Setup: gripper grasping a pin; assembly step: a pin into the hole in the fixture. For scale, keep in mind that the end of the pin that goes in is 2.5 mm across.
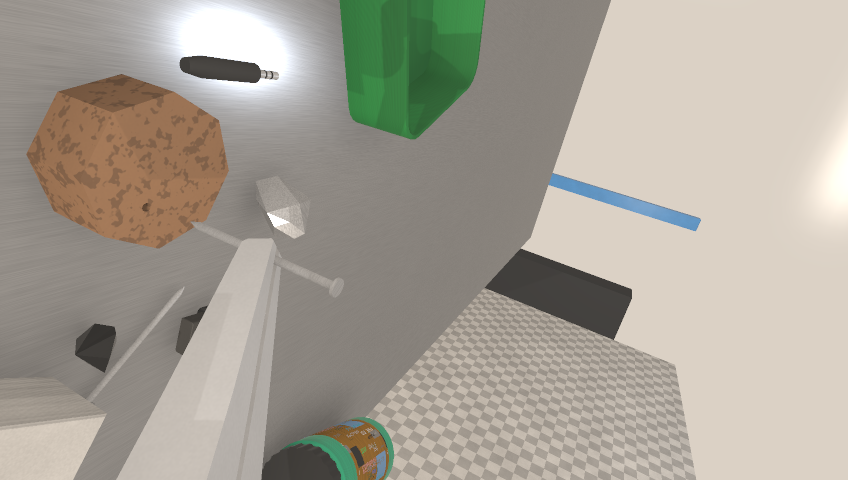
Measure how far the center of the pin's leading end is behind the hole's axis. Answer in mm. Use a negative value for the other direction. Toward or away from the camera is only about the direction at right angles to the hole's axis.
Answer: 0.5
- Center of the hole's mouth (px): (146, 207)
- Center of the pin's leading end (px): (190, 222)
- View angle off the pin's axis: 47°
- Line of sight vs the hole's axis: 42°
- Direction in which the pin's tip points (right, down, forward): [-0.89, -0.34, 0.31]
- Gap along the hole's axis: 17.7 mm
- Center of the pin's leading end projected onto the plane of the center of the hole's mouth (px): (150, 203)
